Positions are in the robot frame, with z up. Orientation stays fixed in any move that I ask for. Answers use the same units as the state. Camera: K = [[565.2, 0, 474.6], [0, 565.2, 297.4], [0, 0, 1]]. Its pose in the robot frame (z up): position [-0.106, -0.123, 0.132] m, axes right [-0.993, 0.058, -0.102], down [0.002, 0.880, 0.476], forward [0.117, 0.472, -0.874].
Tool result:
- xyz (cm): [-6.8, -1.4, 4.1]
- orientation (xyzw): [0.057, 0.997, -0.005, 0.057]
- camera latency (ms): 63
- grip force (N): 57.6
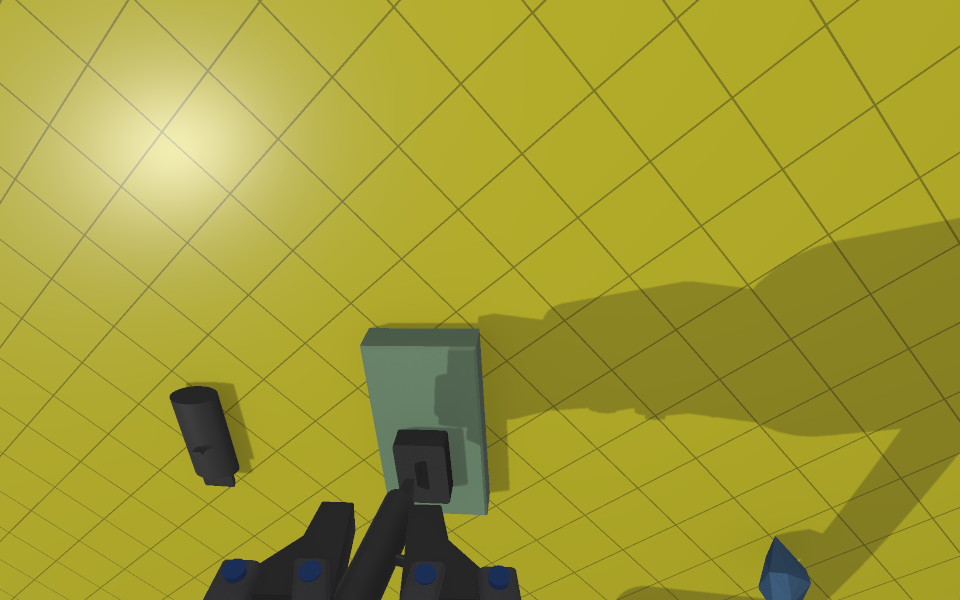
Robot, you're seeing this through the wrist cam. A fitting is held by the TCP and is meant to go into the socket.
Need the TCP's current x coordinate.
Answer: -6.8 cm
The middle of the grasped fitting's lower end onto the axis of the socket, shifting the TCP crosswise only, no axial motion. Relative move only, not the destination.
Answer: [0.0, 0.8, 0.0]
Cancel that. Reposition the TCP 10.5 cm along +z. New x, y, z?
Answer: [-6.8, -1.4, 14.6]
